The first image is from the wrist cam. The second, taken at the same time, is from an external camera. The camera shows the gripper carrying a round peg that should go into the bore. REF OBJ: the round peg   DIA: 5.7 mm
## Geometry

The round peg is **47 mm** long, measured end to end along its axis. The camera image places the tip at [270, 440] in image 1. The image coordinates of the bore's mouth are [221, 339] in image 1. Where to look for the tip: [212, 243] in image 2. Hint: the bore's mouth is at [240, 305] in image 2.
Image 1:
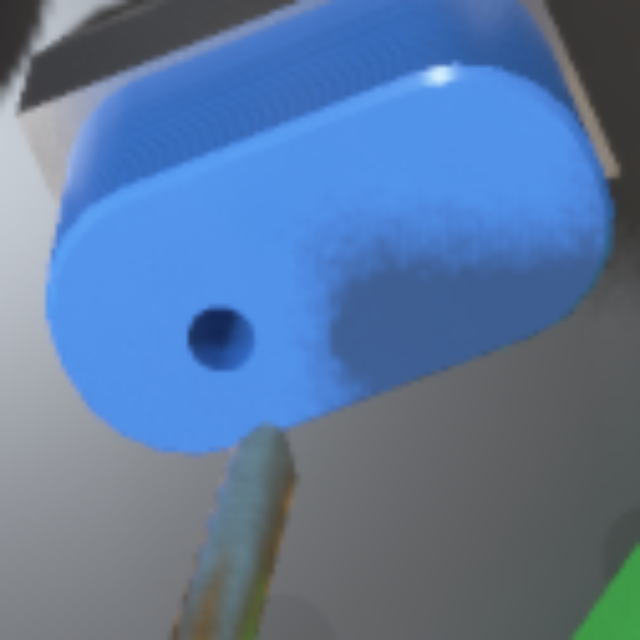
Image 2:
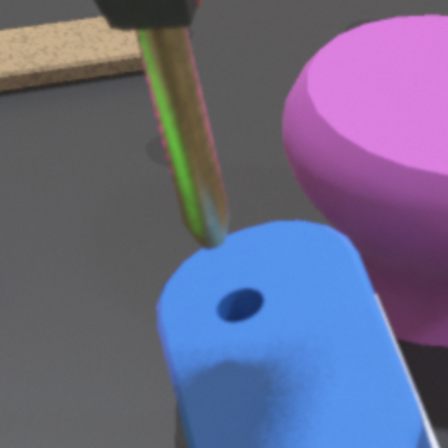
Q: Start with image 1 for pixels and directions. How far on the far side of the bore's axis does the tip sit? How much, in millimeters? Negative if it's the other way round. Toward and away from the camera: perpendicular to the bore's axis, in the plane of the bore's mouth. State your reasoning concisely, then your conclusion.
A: Image 1: tip at [270, 440], bore at [221, 339]
Image 2: tip at [212, 243], bore at [240, 305]
Let g be the gap along the axis, d the offset away from image 1's camera, and s the offset to the right in image 1
s ≈ 4.3 mm
In image 1 it looks 6.9 mm out along the axis: 0.6 g + 0.8 d - 0.02 s = 6.9
In image 2 it looks -0.3 mm across the axis (right is positive): -0.9 d - 0.44 s = -0.3
Solving: g = 14.0 mm, d = -1.8 mm
So: -1.8
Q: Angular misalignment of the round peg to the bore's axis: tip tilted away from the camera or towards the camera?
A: Away
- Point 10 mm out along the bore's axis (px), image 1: [220, 421]
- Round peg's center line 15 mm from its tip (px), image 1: [228, 586]
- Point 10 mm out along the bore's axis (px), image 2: [216, 246]
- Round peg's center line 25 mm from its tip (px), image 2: [164, 46]
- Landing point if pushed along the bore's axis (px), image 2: [246, 328]
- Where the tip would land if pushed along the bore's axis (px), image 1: [267, 322]
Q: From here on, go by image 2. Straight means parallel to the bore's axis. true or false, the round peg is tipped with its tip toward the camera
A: true
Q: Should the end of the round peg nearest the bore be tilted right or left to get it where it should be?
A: right
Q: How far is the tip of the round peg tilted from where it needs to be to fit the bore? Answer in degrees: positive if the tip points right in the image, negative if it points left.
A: -7°
